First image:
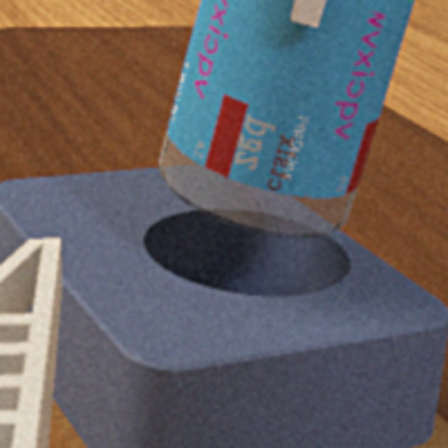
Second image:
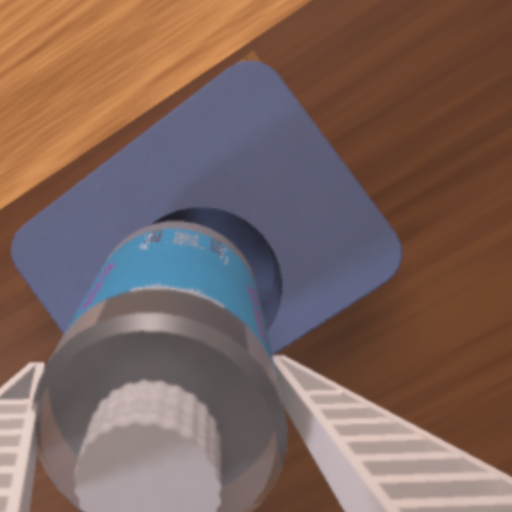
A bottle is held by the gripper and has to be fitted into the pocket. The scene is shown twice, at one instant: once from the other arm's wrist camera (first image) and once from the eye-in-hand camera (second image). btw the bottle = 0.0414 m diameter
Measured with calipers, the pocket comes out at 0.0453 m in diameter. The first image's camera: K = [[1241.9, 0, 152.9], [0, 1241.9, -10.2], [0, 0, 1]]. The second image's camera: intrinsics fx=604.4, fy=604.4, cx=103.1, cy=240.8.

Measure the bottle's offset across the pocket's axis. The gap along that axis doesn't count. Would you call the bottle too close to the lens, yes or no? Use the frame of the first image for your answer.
Yes
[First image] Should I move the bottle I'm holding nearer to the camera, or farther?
I should move it farther.
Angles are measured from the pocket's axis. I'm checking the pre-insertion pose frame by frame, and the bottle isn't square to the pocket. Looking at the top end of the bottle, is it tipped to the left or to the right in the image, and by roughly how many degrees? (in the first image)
To the right, about 9°
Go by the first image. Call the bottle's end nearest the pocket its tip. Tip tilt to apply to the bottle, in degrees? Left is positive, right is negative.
-9°
